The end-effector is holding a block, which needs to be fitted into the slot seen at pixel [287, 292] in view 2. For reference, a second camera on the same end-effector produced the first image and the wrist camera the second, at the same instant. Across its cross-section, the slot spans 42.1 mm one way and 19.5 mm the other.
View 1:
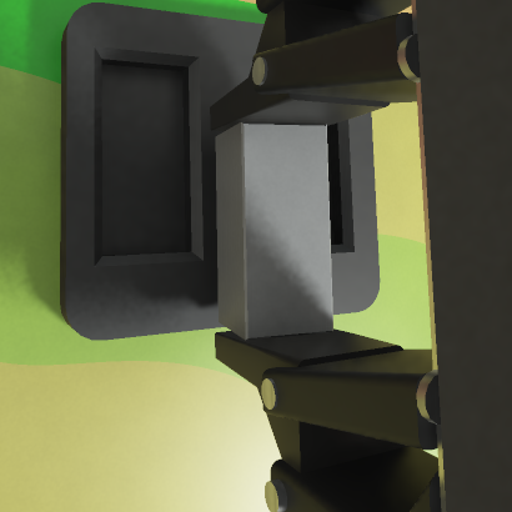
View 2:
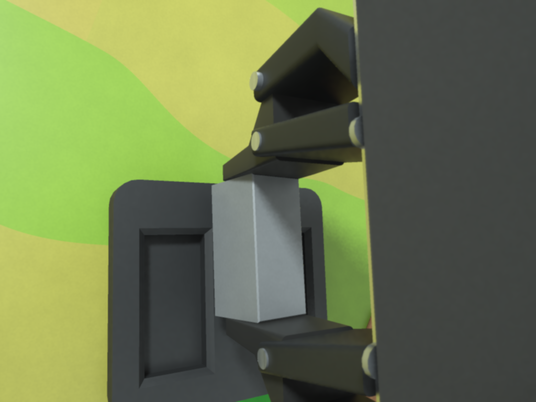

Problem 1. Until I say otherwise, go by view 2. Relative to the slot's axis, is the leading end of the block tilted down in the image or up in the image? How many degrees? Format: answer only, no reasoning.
Down, 2°
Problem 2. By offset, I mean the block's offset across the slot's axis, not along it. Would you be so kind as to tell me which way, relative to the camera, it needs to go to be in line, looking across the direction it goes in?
Away from the camera
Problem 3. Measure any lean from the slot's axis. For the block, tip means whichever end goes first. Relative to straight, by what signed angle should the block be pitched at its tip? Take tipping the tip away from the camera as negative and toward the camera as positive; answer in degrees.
-8°
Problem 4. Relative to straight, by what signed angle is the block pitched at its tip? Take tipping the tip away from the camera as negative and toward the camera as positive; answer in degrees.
+8°
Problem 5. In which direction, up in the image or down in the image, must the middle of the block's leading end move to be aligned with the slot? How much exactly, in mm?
Down, 13.3 mm
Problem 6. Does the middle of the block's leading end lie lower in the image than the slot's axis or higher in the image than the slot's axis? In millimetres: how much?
Higher, 13.3 mm
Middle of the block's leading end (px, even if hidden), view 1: (254, 226)
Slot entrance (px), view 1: (149, 155)
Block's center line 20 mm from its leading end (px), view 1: (284, 227)
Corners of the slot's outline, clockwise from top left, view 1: (103, 56), (191, 64), (194, 252), (104, 256)
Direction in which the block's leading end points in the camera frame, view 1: [-0.32, 0.09, 0.94]
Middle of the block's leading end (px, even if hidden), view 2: (236, 248)
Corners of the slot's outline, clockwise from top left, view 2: (261, 233), (307, 232), (312, 349), (265, 357)
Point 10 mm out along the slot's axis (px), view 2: (303, 294)
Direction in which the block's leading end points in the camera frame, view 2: [-0.62, 0.13, 0.77]
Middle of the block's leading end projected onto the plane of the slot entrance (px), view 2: (229, 248)
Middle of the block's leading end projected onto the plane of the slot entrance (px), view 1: (245, 227)
